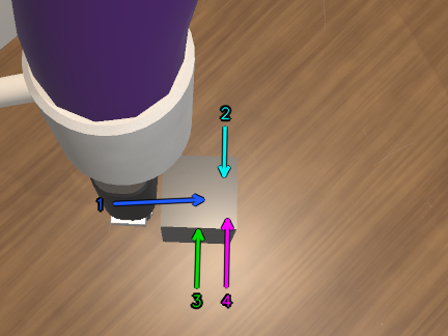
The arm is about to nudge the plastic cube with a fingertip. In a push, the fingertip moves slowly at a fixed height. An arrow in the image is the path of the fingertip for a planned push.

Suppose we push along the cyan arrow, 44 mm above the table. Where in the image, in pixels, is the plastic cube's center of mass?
(198, 201)

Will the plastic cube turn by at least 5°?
Yes.
